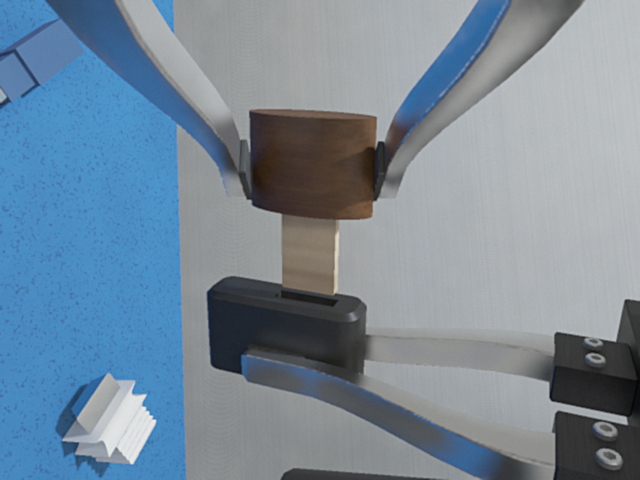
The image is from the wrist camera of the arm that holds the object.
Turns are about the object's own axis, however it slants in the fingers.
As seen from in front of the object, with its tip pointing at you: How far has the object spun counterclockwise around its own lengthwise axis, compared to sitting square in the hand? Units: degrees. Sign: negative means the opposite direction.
21
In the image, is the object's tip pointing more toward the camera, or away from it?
away
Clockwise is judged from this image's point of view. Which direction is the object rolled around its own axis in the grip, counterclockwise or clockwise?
clockwise
